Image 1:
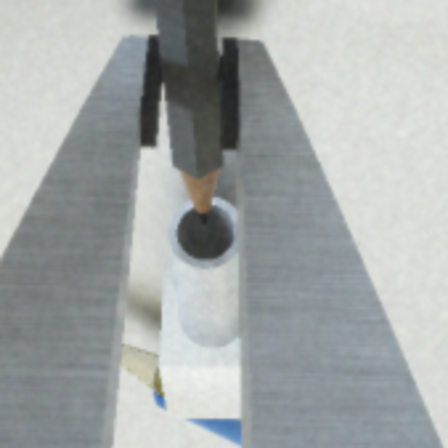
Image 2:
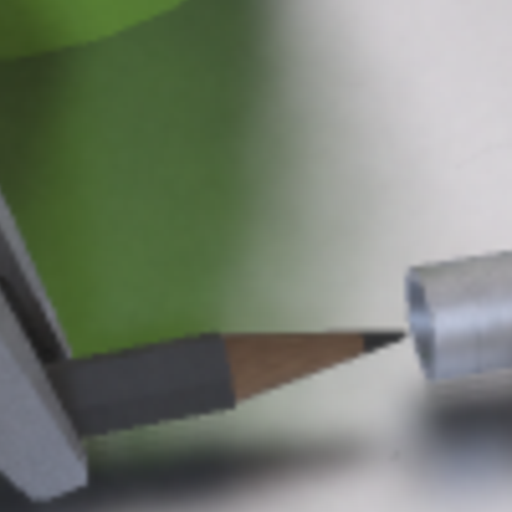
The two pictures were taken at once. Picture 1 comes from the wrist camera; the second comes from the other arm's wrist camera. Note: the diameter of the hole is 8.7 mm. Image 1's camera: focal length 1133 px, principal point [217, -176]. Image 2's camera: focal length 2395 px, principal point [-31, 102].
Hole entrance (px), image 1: [206, 231]
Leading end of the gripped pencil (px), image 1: [204, 221]
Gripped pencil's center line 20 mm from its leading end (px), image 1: [197, 143]
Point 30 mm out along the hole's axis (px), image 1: [196, 118]
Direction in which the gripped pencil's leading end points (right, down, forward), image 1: [0.03, 0.75, 0.66]
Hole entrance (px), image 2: [420, 324]
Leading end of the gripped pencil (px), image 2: [406, 334]
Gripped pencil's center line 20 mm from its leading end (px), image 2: [204, 373]
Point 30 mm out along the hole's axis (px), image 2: [115, 374]
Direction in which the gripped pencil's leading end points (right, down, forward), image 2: [0.98, -0.19, 0.02]
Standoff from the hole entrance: 1 mm
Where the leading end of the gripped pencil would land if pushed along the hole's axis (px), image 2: [421, 331]
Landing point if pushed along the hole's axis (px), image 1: [204, 226]
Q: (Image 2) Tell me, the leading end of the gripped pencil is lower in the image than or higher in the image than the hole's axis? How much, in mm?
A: 1 mm lower
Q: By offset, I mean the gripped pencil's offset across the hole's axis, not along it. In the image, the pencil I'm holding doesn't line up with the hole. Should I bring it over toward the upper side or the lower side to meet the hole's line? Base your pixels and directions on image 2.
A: upper
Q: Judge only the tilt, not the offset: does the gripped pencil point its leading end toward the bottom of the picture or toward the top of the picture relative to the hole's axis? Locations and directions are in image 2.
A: Up
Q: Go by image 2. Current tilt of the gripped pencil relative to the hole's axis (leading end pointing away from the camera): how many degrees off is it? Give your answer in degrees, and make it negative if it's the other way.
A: -1
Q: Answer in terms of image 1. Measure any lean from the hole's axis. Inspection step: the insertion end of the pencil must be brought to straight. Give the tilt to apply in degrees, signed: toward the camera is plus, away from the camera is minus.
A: -2°
